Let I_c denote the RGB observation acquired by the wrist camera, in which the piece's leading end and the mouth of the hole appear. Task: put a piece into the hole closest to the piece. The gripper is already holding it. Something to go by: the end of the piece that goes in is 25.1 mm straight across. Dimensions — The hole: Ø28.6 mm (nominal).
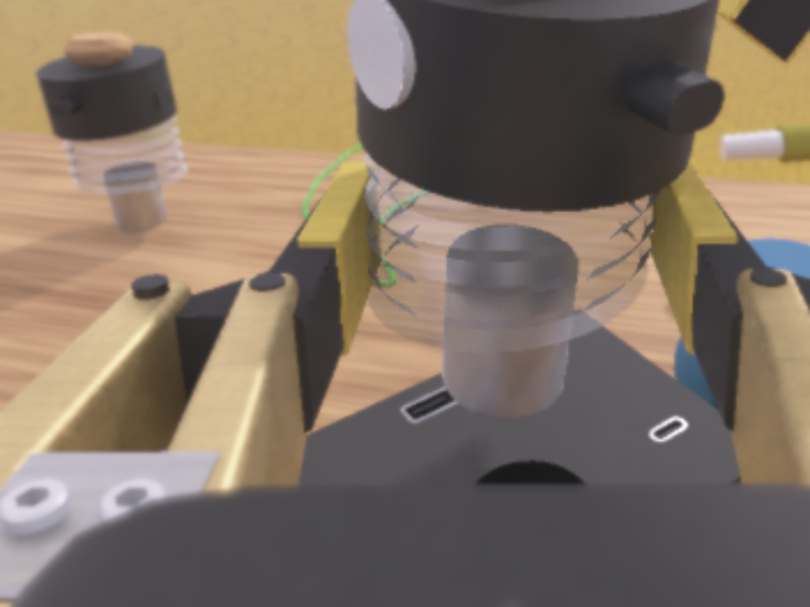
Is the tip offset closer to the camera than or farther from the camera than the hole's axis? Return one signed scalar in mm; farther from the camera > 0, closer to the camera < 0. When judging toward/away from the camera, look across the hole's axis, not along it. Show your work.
Tip at [502, 378], hole at [530, 510]
Gap along the axis ≈ 30.5 mm
Pushed straight in, it lands at [505, 486]
Its miss has a component of 23.8 px farther from the camera
Scale that way ≈ 3.6 px/mm
Offset = 23.8 / 3.6 = 6.6 mm
So: 6.6

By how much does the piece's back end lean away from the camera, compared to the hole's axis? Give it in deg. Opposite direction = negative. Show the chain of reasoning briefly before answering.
If it were straight, the piece would be seen about 50° from end-on
It's seen about 49° from end-on
Its back end leans 50 - 49 = 1° closer to the camera, so its tip points farther from the camera
So: -1

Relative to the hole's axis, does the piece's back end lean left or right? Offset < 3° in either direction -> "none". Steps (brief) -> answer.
Tip at [502, 378]
50 mm back along its center line: [521, 161]
If it were straight, that would be at [498, 159]
The difference has a component of 22.9 px right
At about 5.61 px/mm, that's 22.9 / 5.61 = 4.1 mm
Its back end leans asin(4.1 / 50) = 5° that way, so its tip points left
So: Right
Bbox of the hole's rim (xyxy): [464, 460, 598, 566]
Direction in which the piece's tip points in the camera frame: [-0.06, 0.88, 0.47]
